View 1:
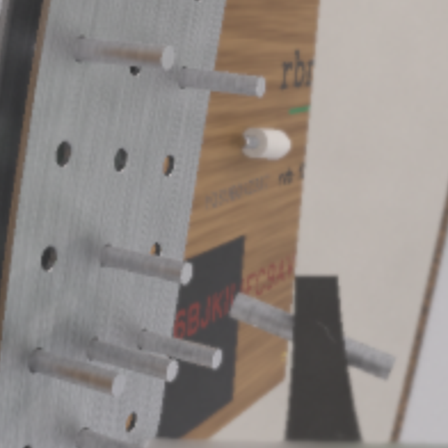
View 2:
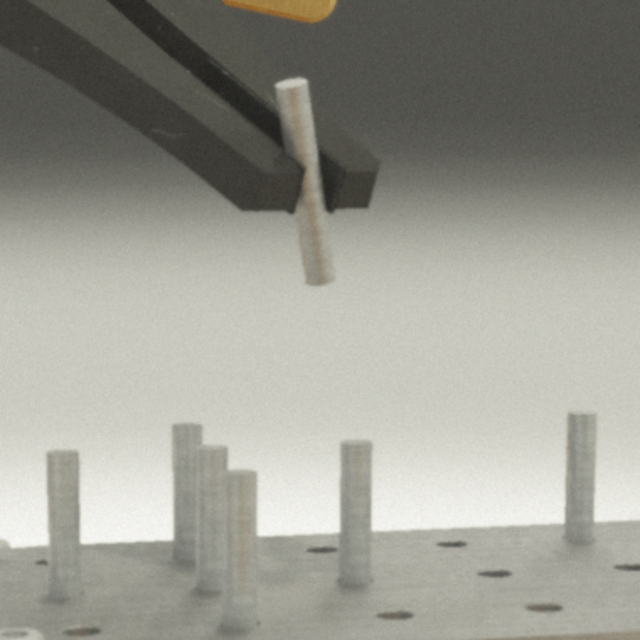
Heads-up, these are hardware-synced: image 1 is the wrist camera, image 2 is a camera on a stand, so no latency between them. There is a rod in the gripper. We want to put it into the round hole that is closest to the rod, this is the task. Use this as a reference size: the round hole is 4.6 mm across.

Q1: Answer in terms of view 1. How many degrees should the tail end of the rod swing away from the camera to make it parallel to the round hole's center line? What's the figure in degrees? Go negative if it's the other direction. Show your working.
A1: If it were straight, the rod would be seen about 65° from end-on
It's seen about 81° from end-on
Its tail end leans 81 - 65 = 16° farther from the camera, so its tip points closer to the camera
Answer: -16
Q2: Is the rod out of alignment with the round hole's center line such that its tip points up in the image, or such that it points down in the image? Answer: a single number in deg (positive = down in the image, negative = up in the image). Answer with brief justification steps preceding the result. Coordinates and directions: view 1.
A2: Tip at (234, 304)
20 mm back along its center line: (347, 350)
If it were straight, that would be at (347, 330)
The difference has a component of 20.2 px down in the image
At about 6.26 px/mm, that's 20.2 / 6.26 = 3.2 mm
Its tail end leans asin(3.2 / 20) = 9° that way, so its tip points up in the image
Answer: -9
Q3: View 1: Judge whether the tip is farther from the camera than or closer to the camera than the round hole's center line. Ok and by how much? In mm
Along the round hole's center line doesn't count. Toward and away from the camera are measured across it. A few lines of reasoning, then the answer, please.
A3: View 1: tip at (234, 304), round hole at (49, 258)
View 2: tip at (320, 280), round hole at (321, 549)
Let g be the gap along the axis, d the offset away from view 1's camera, and s the offset downward in view 1
s ≈ 0.4 mm
In view 1 it looks 31.2 mm out along the axis: 0.81 g + 0.58 d = 31.2
In view 2 it looks 37.1 mm out along the axis: 0.98 g - 0.21 d - 0.01 s = 37.1
Solving: g = 38.0 mm, d = 0.7 mm
Answer: 0.7 mm farther
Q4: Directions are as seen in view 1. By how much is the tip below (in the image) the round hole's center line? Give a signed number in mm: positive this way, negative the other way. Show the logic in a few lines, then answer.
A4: Tip at (234, 304), round hole at (49, 258)
Gap along the axis ≈ 38.1 mm
Pushed straight in, it lands at (50, 260)
Its miss has a component of 1.9 px down in the image
Scale that way ≈ 5.48 px/mm
Offset = 1.9 / 5.48 = 0.3 mm
Answer: +0.3
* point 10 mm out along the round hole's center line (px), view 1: (93, 269)
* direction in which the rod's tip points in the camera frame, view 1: [-0.92, -0.38, 0.12]
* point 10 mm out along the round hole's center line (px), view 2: (321, 480)
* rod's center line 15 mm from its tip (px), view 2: (304, 176)
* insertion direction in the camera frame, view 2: [0.01, 0.98, 0.18]
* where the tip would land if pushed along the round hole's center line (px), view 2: (319, 550)
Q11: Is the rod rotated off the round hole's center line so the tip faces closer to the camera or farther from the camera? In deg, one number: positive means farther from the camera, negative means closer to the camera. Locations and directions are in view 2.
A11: +16
